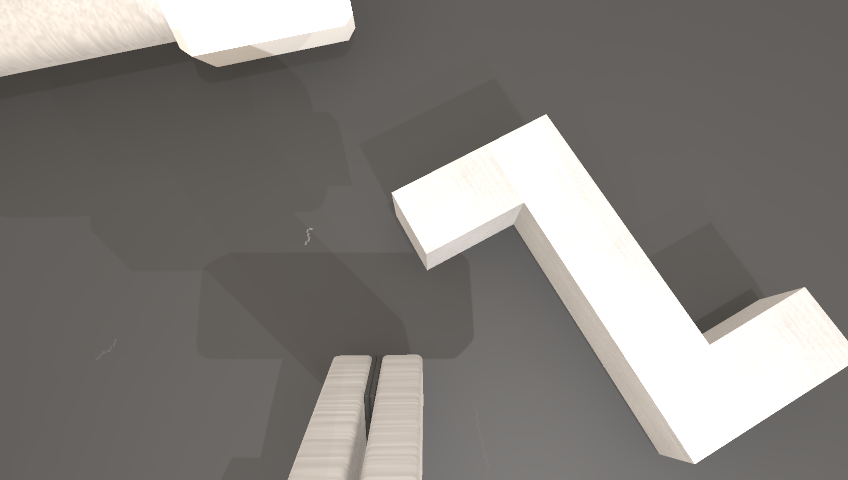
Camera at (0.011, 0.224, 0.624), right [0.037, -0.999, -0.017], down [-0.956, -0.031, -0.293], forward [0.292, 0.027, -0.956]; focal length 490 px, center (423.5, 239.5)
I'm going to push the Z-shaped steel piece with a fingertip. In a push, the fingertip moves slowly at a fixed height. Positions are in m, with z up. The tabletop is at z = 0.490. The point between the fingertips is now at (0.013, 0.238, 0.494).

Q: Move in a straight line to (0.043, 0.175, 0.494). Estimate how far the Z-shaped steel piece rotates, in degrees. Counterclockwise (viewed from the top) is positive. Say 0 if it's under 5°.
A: 0

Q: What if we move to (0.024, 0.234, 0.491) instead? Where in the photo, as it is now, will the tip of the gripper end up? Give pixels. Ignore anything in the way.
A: (398, 335)

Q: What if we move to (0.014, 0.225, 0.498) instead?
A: (431, 373)

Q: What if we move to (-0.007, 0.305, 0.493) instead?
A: (105, 452)
